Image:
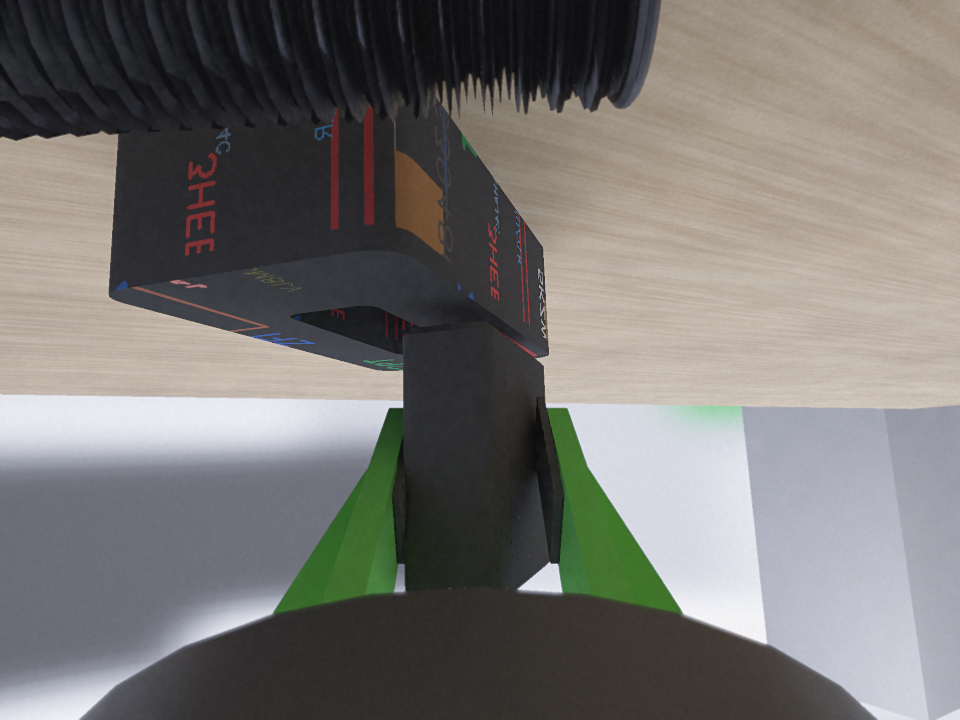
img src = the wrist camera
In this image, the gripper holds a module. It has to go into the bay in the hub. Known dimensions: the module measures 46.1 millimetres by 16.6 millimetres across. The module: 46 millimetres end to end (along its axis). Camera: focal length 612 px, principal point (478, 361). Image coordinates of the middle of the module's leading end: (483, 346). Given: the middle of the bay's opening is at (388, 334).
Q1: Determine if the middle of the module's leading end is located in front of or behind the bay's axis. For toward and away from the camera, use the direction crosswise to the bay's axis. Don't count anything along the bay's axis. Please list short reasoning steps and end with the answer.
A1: Leading end at (483, 346), bay at (388, 334)
Gap along the axis ≈ 4.2 mm
Pushed straight in, it lands at (482, 326)
Its miss has a component of 5.8 px toward the viewer
Scale that way ≈ 1.02 px/mm
Offset = 5.8 / 1.02 = 5.7 mm
Final answer: In front
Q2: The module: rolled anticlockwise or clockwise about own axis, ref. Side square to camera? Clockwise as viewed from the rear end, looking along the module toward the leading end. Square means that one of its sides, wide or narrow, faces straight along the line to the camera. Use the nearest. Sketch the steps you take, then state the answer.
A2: Across its leading end, its midline runs from (451, 349) to (515, 343)
Square to the camera, that would run from (449, 347) to (516, 345)
So it's rolled about 17° anticlockwise
Final answer: Anticlockwise
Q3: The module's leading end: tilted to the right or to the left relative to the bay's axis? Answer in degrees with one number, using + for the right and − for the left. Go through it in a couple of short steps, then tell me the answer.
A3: Leading end at (483, 346)
30 mm back along its center line: (487, 498)
If it were straight, that would be at (488, 498)
The difference has a component of 1.2 px to the left
At about 5.12 px/mm, that's 1.2 / 5.12 = 0.2 mm
Its rear end leans asin(0.2 / 30) = 0° that way
Final answer: 0
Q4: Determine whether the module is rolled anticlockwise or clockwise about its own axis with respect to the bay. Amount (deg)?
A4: 1° clockwise
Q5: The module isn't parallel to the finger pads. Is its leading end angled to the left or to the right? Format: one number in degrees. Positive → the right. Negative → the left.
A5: -2
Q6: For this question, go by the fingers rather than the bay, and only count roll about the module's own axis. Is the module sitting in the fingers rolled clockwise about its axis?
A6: No
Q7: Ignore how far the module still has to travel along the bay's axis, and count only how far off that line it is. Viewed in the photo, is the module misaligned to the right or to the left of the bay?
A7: Right
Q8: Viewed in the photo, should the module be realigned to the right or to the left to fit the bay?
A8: Left
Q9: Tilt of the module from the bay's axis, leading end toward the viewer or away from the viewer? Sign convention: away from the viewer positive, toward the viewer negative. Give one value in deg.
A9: 0
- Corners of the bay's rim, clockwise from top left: (282, 315), (371, 304), (466, 348), (399, 355)
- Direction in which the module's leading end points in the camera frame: [-0.03, -0.99, 0.17]
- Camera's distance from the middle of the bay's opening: 13.0 cm
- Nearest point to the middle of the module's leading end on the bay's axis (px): (388, 354)
